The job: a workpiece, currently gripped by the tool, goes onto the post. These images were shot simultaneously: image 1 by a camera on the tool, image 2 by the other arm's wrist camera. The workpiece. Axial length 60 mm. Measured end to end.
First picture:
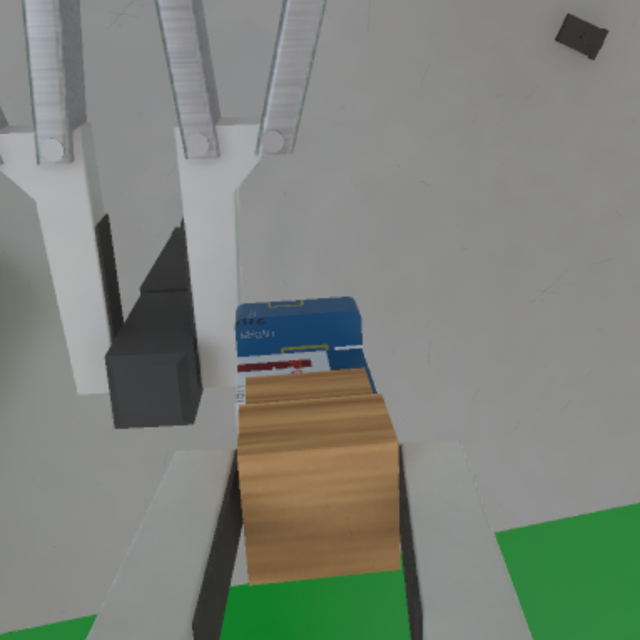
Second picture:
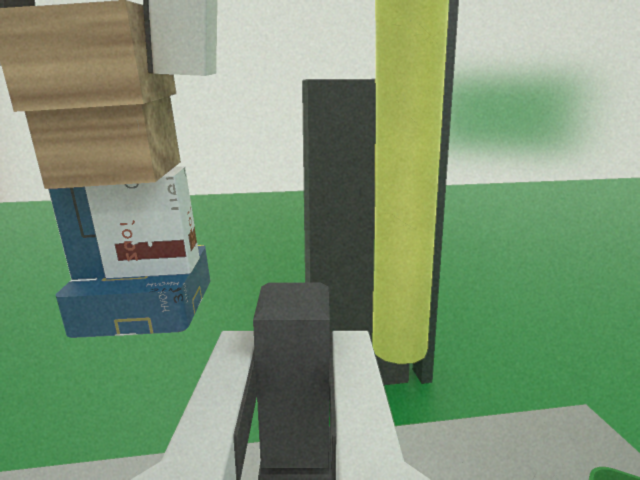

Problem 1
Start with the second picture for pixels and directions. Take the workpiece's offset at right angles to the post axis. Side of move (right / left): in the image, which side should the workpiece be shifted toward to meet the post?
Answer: Right

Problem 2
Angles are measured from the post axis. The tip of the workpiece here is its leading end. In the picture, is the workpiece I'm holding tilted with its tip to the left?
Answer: No

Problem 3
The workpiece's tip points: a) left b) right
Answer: b

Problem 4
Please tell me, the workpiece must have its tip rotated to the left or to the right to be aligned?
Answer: To the left.
